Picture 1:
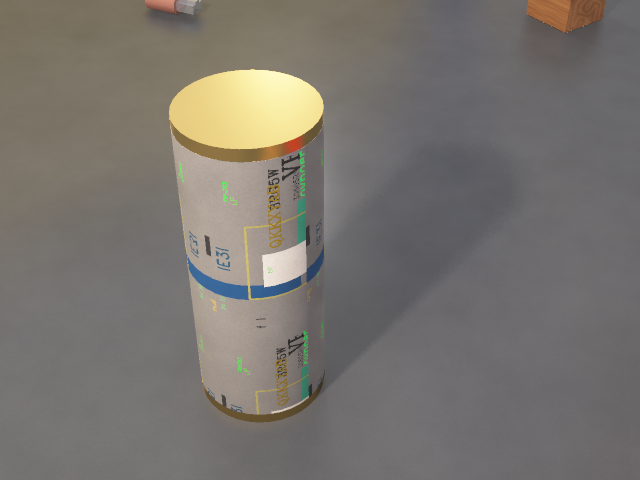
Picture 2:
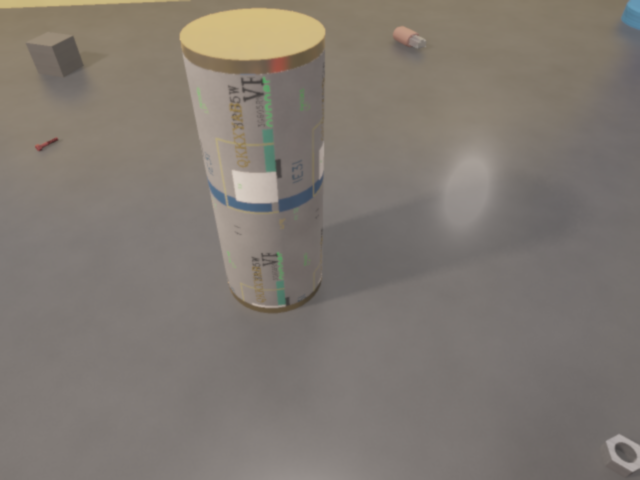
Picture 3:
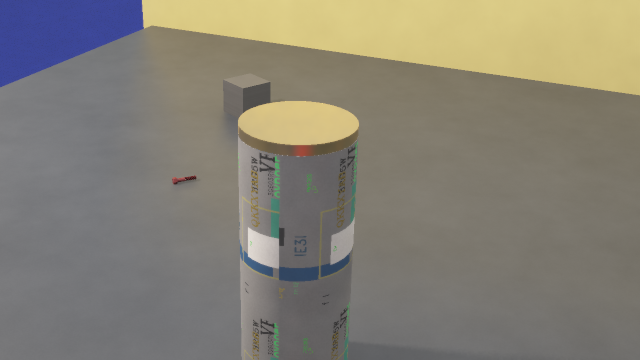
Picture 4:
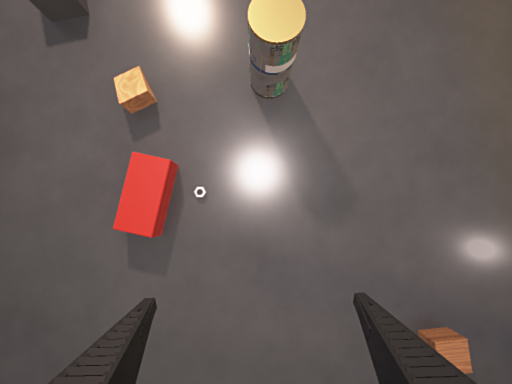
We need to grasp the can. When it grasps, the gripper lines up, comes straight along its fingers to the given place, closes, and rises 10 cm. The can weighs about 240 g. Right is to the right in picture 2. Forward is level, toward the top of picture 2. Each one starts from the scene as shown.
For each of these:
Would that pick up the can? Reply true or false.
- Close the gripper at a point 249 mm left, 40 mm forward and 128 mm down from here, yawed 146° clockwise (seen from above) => false
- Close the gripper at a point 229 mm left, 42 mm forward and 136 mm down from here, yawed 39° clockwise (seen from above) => true
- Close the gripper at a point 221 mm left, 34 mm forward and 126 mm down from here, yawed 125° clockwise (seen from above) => true
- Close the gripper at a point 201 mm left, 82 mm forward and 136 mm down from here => false
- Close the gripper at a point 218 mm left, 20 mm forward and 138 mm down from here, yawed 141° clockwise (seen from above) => true
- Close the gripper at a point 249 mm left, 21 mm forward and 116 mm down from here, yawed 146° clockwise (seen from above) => false
